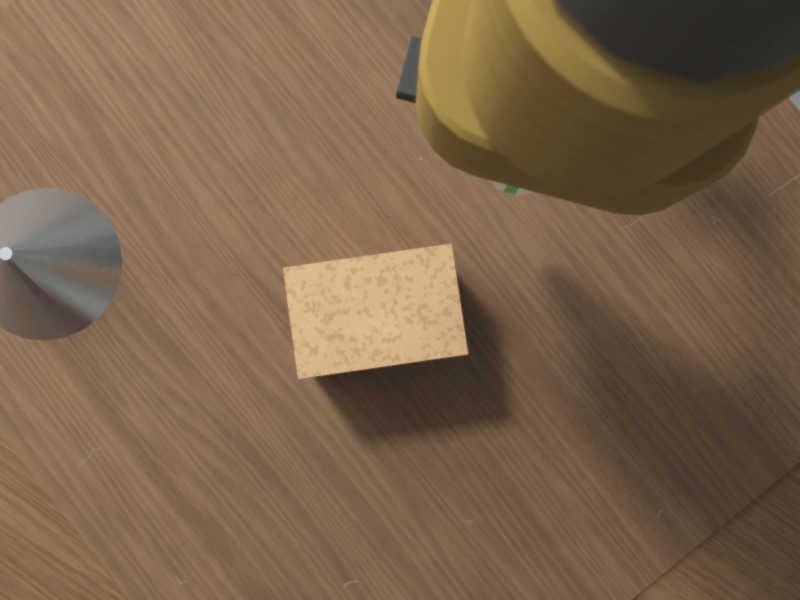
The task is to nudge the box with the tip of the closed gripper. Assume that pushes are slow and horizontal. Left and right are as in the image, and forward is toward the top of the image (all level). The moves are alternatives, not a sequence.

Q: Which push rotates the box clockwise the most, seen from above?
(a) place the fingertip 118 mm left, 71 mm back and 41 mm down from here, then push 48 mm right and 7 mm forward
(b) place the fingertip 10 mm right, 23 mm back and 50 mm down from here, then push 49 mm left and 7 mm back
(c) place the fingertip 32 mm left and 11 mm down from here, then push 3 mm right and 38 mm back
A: (c)

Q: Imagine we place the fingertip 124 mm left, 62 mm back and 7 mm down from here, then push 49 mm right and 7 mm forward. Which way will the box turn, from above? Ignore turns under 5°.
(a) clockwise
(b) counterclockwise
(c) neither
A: c
